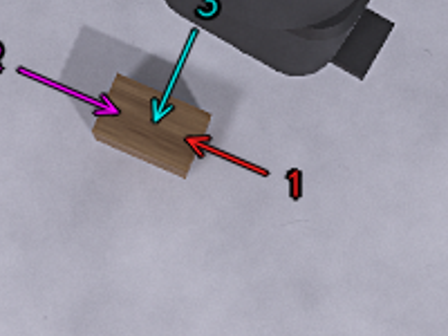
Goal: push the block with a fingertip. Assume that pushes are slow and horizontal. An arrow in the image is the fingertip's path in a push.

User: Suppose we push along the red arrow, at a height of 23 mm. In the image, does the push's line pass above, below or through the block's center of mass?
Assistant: Through it

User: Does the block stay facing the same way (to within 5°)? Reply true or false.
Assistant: true
